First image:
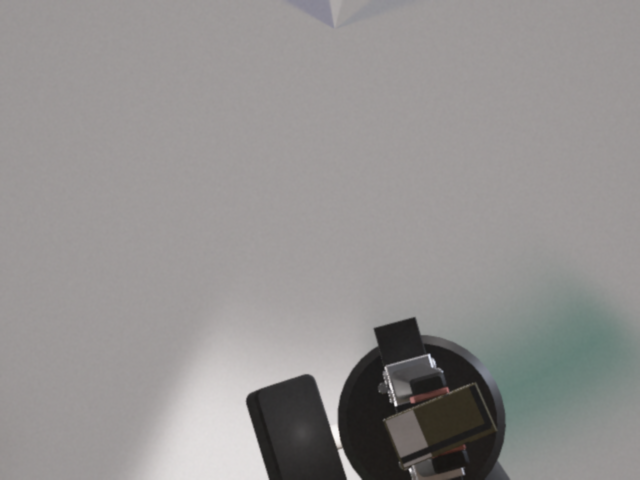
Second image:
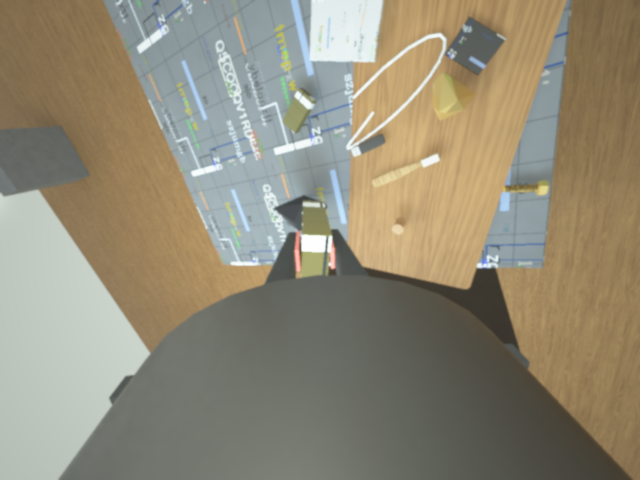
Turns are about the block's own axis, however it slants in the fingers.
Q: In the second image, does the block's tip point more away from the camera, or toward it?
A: away
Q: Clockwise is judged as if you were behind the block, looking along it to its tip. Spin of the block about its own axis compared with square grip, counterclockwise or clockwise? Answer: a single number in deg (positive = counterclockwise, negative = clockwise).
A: -7
